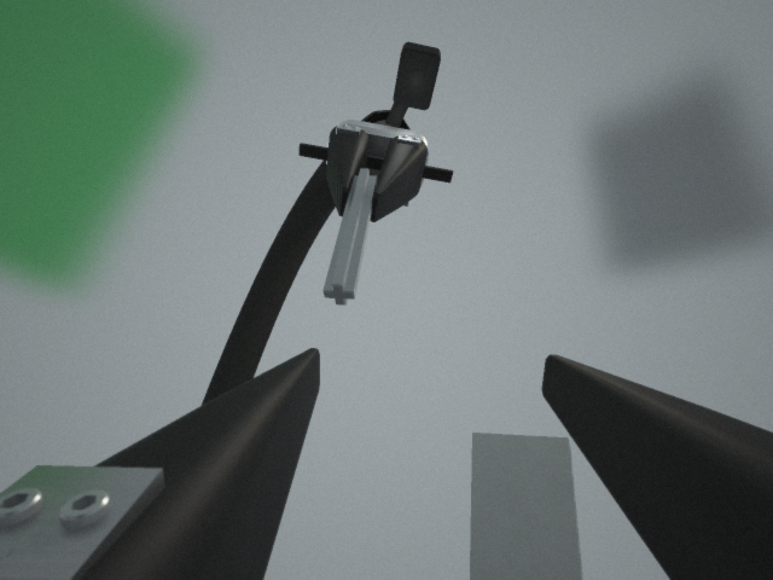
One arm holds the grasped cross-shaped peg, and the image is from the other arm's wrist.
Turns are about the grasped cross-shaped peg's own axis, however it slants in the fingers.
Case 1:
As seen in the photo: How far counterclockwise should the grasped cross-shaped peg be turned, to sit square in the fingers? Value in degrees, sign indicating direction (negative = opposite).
-10.7
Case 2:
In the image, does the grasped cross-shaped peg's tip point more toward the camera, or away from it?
Toward
